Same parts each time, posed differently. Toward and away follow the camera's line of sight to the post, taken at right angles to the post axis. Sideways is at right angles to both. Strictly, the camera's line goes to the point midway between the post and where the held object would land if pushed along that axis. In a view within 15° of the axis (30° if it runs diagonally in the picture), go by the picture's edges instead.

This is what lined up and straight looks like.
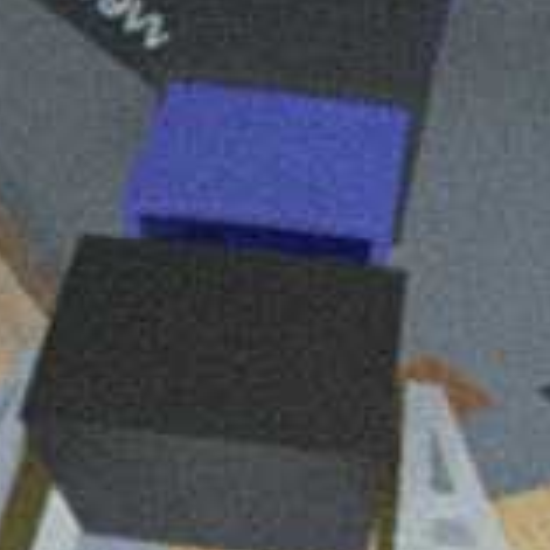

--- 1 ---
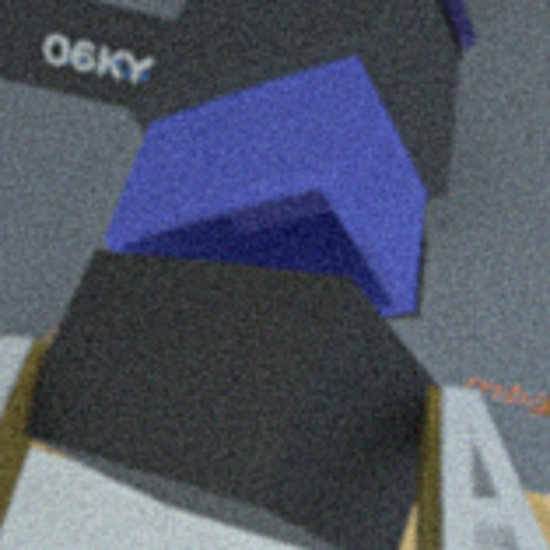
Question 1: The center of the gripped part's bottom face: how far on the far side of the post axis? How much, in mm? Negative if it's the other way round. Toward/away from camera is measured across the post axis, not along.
-2

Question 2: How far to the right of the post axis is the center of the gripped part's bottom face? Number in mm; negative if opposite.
3

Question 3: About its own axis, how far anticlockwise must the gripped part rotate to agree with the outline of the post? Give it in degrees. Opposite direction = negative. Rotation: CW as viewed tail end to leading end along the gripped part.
3

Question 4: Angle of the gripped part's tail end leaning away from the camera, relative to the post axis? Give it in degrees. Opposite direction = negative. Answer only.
18

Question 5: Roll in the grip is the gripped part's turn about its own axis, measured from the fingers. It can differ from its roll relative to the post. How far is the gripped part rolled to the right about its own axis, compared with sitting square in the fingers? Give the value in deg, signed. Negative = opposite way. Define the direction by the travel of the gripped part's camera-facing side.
-28

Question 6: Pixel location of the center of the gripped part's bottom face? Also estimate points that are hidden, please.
(274, 322)

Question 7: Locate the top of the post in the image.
(259, 274)

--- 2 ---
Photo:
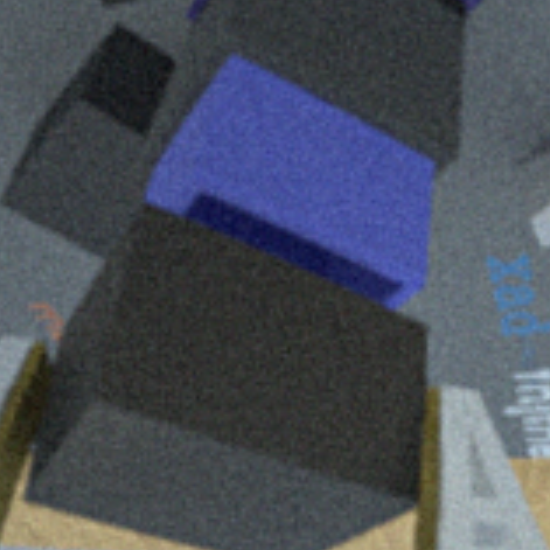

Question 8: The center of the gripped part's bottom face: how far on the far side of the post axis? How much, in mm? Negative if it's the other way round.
0

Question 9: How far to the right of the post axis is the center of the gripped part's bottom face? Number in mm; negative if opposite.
-3

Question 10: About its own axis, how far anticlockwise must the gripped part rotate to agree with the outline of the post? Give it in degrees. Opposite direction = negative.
2

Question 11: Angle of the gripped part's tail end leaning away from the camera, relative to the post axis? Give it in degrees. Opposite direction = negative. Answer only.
1

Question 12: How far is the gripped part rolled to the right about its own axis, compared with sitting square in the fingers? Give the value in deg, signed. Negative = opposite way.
30

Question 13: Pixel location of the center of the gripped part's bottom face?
(234, 325)

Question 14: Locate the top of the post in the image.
(263, 286)

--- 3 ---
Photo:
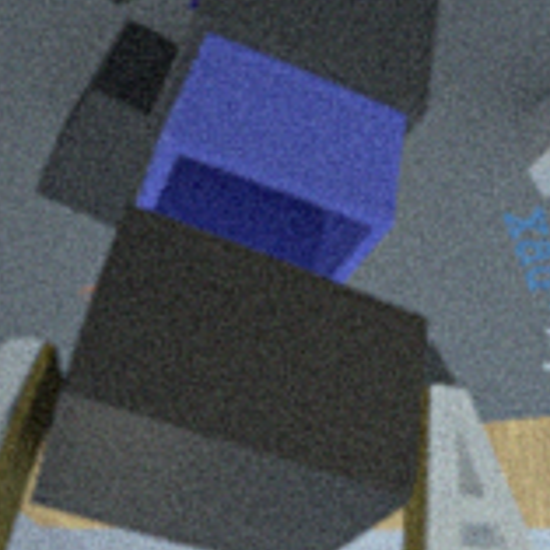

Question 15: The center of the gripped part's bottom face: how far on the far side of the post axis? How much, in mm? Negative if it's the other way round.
-7

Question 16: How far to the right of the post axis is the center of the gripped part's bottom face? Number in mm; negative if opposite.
1

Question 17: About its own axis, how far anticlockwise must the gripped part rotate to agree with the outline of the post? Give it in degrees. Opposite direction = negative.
1

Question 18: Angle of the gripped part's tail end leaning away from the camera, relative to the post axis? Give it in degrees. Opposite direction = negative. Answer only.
-2

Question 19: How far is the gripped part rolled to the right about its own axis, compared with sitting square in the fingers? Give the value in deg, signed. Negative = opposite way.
22

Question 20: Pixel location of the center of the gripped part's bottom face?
(237, 327)

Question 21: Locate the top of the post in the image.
(249, 237)

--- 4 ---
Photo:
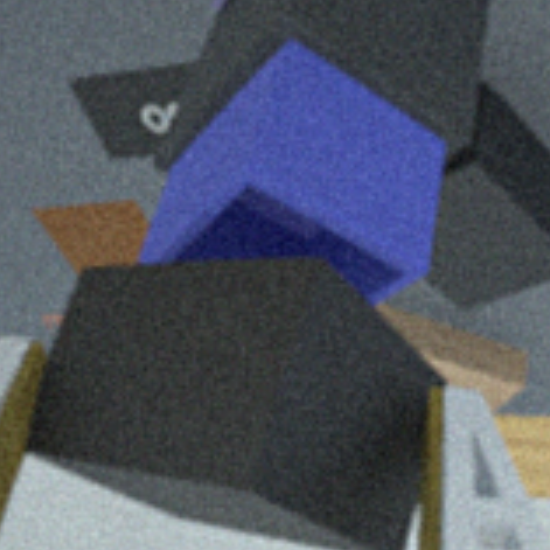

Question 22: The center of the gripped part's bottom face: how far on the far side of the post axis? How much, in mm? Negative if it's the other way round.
-2

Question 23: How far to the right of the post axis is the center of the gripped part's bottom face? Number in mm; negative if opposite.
1

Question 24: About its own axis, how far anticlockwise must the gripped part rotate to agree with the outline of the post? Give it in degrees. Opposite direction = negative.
25

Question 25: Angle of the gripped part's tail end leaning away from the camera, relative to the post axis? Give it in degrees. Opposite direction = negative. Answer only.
12

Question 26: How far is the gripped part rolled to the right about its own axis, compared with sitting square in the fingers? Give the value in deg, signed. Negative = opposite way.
-33

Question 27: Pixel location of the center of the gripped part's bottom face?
(264, 321)

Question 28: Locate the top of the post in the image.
(267, 280)

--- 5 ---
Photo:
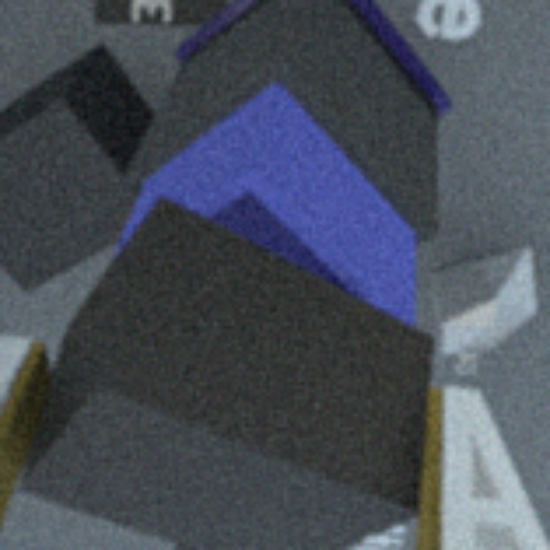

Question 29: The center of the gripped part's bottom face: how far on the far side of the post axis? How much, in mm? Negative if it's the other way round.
-1

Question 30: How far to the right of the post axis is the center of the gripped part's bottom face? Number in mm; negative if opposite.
-2

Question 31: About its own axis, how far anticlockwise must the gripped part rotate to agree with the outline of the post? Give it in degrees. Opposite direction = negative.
-15

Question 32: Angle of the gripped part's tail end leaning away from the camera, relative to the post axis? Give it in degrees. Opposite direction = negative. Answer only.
11

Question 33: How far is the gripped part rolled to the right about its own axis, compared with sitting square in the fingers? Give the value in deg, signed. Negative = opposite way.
31

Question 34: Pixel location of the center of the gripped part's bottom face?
(241, 327)

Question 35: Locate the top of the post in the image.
(259, 306)

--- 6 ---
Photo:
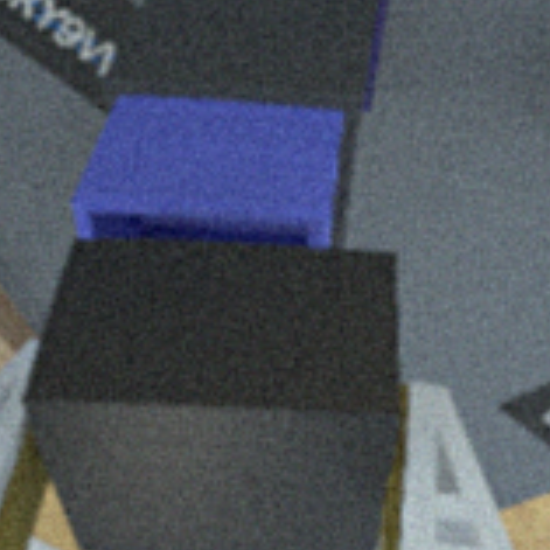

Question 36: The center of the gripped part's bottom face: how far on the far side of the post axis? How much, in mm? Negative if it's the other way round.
-3

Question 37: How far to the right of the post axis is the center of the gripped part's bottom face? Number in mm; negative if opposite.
6

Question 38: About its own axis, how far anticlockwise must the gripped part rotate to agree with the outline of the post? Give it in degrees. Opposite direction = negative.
0

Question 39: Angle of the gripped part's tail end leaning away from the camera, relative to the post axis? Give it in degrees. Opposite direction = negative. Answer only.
-5

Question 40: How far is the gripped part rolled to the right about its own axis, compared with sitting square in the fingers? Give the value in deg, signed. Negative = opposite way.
0

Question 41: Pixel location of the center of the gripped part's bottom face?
(235, 333)

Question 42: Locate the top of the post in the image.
(200, 279)

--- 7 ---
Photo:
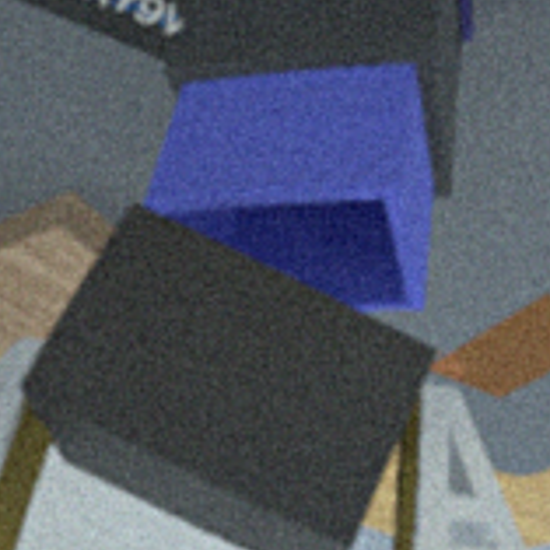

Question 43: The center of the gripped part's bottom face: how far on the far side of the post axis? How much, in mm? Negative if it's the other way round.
-3

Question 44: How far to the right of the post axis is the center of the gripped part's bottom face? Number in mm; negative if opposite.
-1

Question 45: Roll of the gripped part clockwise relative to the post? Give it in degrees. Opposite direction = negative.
23

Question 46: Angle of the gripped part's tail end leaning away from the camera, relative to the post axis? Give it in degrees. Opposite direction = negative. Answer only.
7

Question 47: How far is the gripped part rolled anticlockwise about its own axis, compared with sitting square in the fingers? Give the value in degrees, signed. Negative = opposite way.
-8

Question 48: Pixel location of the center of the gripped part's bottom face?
(271, 327)

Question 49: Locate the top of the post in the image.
(290, 259)
